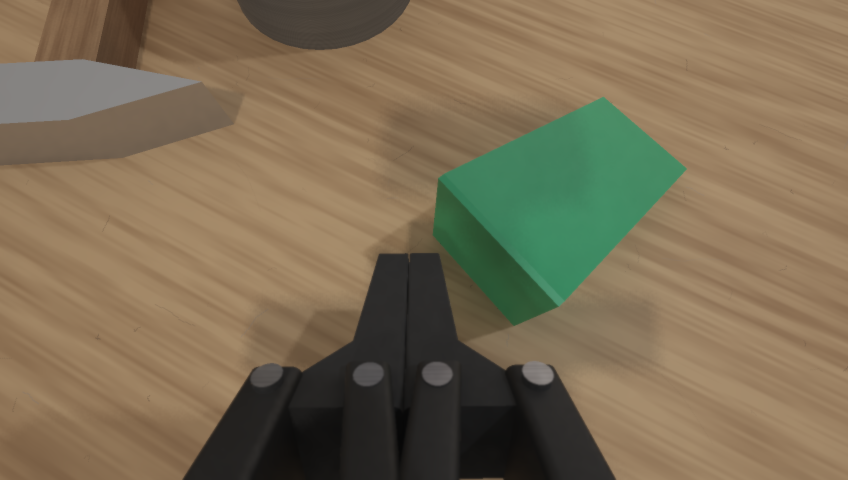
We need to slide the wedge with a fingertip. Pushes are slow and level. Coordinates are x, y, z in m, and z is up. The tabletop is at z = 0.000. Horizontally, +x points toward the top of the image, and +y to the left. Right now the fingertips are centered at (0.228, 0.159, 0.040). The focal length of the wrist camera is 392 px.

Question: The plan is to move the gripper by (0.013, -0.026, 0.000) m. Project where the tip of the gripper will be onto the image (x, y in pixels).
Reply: (507, 236)

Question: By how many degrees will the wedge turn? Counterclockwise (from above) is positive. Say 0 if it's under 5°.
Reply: 0

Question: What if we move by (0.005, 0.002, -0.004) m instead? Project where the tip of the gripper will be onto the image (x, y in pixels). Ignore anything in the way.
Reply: (404, 267)
